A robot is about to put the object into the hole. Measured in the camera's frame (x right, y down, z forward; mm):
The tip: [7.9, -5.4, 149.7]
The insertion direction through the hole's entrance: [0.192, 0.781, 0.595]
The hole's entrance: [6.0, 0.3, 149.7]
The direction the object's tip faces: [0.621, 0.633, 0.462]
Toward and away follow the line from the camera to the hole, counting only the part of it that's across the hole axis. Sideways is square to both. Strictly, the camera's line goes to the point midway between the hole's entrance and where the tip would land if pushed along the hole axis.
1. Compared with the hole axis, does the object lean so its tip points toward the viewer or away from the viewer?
toward
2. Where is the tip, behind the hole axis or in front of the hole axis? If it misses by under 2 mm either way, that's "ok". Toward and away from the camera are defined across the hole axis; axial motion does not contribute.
behind
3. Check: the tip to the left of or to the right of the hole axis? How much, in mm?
right, 3.0 mm
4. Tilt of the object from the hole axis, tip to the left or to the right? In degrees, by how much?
right, 27.2°
